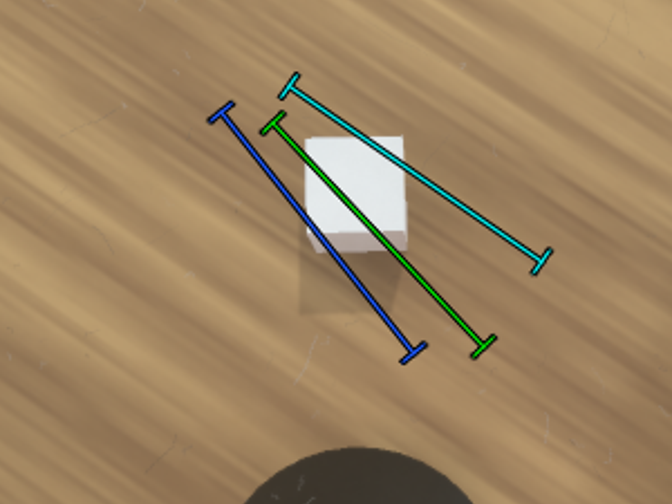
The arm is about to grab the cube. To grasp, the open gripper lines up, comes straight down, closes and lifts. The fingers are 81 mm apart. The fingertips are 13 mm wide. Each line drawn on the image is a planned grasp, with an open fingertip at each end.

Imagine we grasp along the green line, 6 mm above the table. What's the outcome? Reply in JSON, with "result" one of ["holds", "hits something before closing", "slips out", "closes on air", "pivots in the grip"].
{"result": "holds"}
